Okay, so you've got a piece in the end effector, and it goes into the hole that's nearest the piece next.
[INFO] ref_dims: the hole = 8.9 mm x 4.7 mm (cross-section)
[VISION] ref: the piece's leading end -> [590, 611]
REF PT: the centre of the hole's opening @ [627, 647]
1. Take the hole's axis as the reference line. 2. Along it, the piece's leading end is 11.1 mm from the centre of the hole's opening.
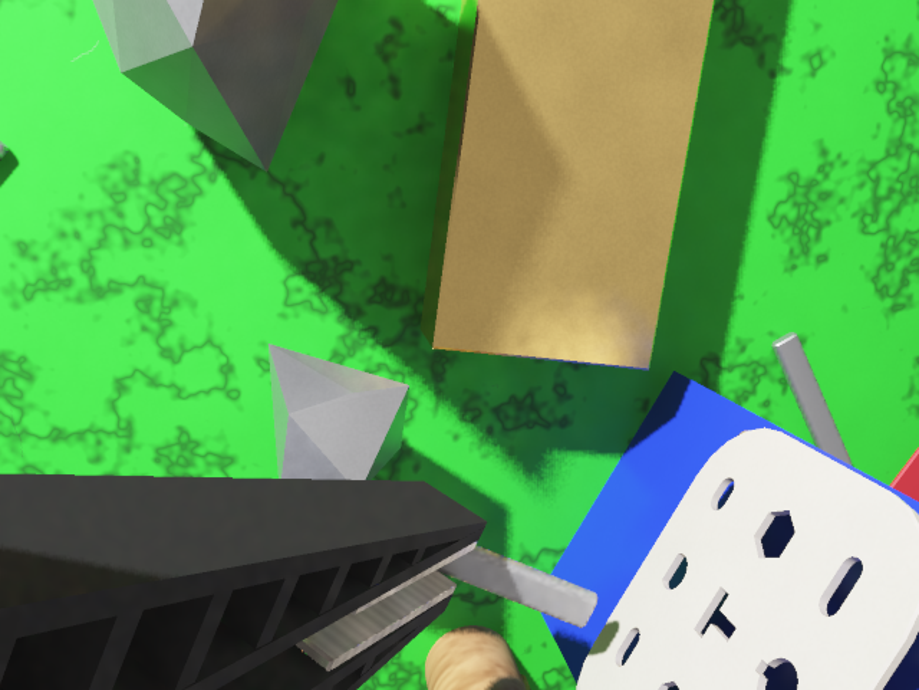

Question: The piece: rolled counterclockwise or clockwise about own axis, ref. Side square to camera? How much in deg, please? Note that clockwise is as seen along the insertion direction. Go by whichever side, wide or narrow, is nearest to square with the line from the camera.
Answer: clockwise, 25°

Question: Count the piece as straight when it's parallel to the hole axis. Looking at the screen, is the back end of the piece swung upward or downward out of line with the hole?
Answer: downward

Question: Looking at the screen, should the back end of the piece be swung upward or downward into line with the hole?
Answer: upward

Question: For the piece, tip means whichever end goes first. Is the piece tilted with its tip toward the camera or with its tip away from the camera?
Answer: It's tilted 9° with its tip toward the camera.

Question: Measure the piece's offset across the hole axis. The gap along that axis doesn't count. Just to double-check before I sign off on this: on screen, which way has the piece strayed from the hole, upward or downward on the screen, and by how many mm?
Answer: Upward, 3 mm

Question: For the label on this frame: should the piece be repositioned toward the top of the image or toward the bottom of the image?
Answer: Bottom

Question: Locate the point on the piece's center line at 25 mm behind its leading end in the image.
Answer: [479, 566]

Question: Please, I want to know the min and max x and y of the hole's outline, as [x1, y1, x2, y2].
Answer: [615, 627, 640, 666]

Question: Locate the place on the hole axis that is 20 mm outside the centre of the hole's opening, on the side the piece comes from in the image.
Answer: [547, 609]

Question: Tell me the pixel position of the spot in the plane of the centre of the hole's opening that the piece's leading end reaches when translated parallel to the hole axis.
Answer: [633, 631]

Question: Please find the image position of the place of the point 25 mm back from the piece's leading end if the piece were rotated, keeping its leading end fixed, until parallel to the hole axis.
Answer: [487, 561]
